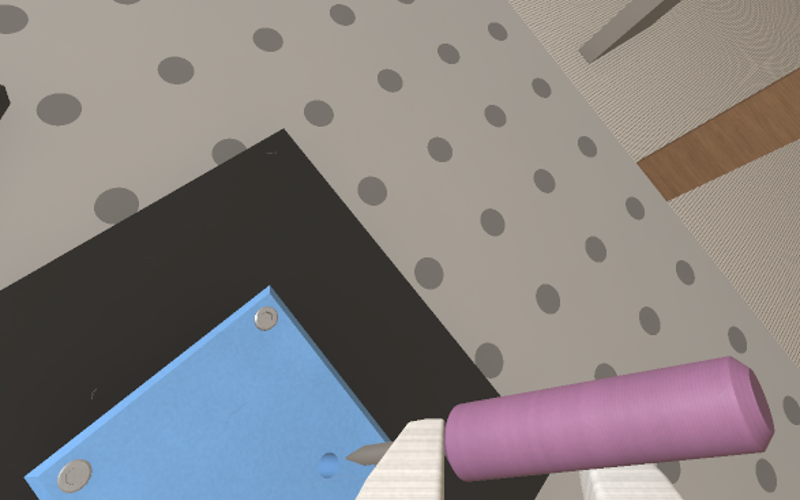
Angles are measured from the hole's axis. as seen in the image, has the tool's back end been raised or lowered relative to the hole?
it's been raised.
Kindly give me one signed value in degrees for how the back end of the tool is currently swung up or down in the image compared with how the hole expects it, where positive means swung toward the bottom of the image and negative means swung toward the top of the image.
-6°
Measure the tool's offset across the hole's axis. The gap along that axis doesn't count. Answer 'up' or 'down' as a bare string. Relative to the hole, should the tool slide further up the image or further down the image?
down
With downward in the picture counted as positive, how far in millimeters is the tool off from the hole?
-1.4 mm
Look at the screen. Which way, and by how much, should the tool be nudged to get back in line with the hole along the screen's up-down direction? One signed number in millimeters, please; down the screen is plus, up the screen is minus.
+1.4 mm
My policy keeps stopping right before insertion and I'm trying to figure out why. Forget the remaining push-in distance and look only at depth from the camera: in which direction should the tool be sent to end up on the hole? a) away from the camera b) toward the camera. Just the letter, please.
b
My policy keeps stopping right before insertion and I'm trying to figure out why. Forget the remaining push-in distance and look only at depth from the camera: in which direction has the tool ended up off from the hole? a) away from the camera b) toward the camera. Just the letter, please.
a
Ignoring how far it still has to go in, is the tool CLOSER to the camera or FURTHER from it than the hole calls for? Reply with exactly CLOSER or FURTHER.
FURTHER
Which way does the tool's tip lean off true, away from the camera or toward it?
Toward
